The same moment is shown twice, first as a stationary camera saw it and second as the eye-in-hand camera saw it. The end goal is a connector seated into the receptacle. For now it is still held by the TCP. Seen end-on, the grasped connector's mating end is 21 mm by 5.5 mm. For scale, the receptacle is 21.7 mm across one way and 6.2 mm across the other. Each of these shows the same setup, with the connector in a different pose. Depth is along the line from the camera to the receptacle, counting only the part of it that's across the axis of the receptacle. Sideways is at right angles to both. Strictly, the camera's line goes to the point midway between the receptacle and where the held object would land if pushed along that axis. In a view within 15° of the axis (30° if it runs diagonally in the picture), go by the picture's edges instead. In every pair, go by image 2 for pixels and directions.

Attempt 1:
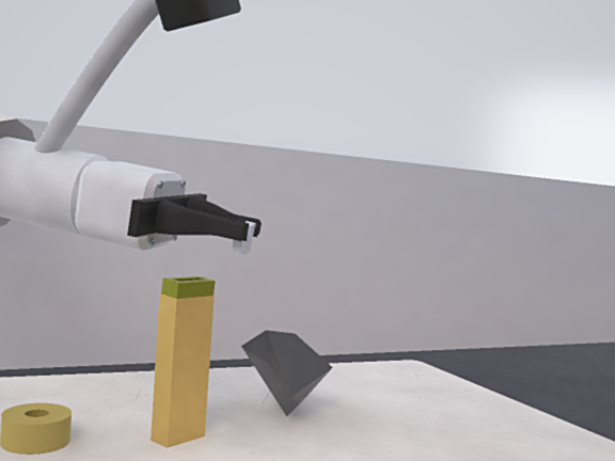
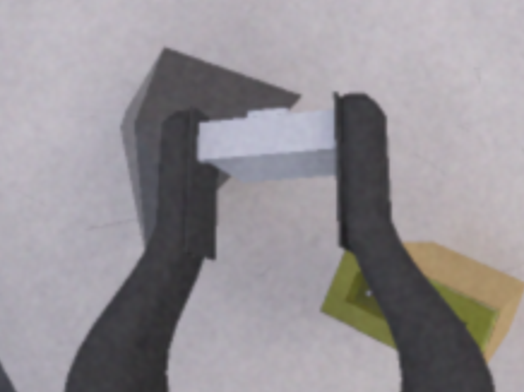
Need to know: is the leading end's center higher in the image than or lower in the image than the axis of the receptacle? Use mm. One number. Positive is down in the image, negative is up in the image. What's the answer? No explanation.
-25.0
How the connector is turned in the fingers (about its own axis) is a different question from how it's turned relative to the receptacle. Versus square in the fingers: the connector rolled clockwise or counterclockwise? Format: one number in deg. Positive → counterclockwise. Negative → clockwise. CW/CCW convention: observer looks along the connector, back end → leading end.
-0.1
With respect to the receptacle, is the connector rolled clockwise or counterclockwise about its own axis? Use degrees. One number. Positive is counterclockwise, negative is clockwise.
26.4
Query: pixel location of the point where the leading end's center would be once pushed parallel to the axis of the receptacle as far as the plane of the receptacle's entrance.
(329, 178)
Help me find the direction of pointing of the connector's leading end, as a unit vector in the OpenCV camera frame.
[0.32, 0.34, 0.88]

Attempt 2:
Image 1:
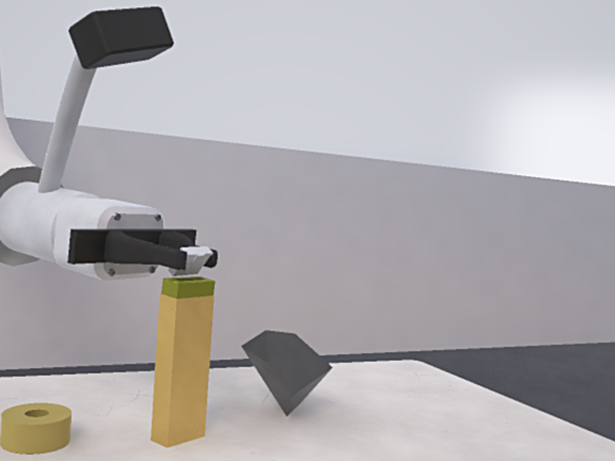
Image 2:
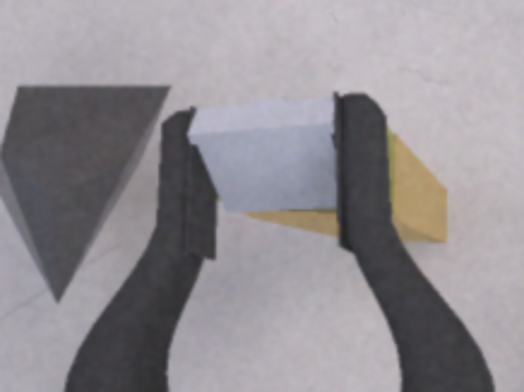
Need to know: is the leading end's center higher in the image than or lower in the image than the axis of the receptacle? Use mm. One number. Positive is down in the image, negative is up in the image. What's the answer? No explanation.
6.9
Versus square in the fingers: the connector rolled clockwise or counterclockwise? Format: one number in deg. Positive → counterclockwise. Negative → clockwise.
0.2
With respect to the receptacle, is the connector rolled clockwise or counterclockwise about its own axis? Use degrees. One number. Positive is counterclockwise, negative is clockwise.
4.8
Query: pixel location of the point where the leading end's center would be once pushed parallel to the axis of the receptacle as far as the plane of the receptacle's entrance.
(294, 201)
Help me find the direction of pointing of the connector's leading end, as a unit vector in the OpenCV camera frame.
[0.25, 0.79, 0.57]

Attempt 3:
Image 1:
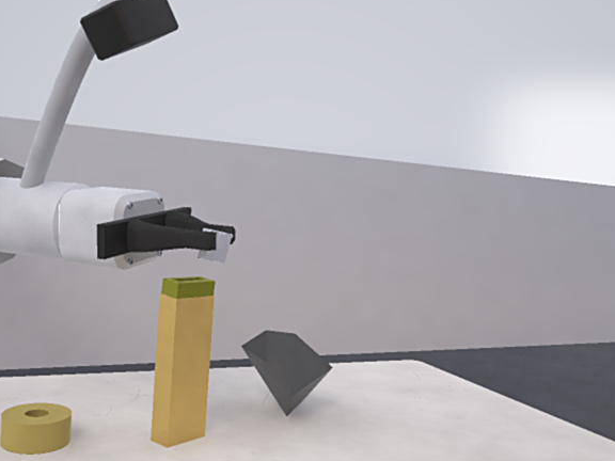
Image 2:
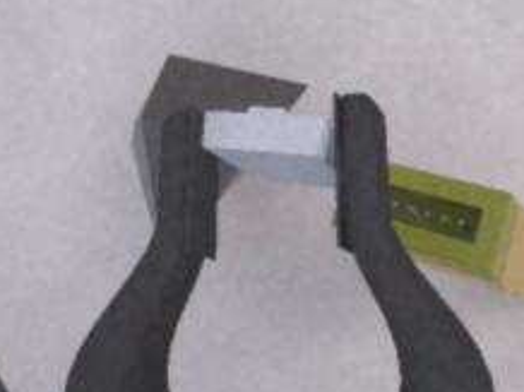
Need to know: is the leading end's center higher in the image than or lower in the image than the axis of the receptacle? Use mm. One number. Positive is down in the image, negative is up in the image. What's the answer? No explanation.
-5.6
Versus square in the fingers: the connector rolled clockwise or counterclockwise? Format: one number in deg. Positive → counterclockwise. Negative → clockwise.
-13.5
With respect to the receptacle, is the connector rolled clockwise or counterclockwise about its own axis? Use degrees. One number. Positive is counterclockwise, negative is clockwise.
7.0
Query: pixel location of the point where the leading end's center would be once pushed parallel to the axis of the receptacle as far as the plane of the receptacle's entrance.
(334, 186)
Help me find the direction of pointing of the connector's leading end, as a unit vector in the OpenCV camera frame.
[0.50, 0.42, 0.76]

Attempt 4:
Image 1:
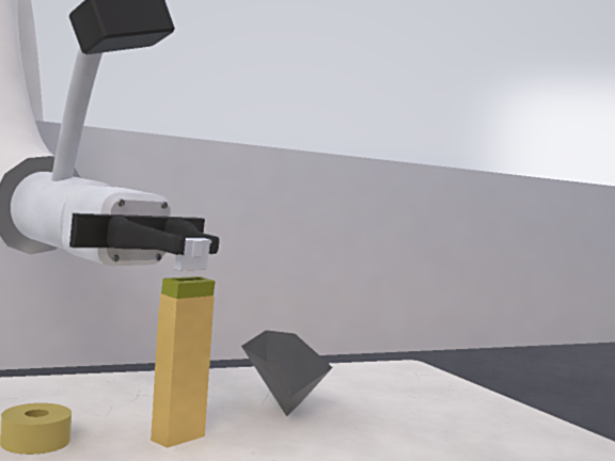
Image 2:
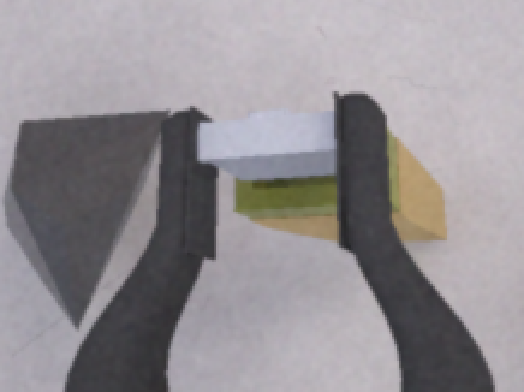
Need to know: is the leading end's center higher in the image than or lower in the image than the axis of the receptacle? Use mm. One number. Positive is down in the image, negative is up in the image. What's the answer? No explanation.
0.0
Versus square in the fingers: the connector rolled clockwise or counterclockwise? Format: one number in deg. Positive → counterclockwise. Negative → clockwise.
0.0
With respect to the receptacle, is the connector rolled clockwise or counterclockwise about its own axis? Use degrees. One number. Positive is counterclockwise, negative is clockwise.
0.0
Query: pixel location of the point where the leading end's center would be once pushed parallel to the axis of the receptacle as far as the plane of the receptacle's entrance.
(308, 168)
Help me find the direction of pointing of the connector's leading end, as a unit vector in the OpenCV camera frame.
[0.31, 0.32, 0.90]

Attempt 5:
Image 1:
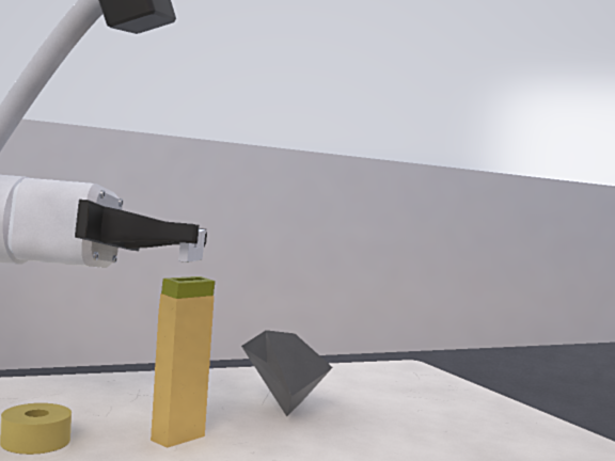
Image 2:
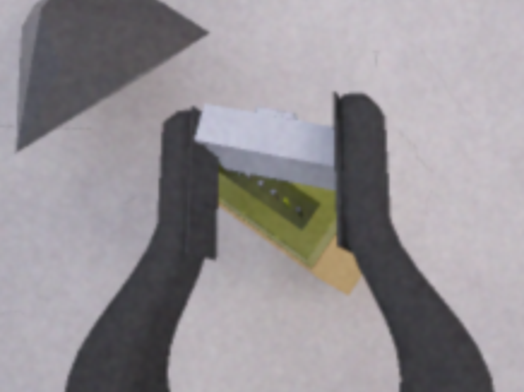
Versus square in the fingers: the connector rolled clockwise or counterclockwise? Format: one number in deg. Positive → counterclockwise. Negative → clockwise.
-13.0
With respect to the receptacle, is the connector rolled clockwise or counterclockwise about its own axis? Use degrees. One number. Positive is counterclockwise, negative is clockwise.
22.5
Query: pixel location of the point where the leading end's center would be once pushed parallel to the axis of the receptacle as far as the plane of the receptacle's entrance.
(294, 182)
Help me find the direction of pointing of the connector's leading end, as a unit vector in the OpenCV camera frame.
[0.16, 0.37, 0.92]
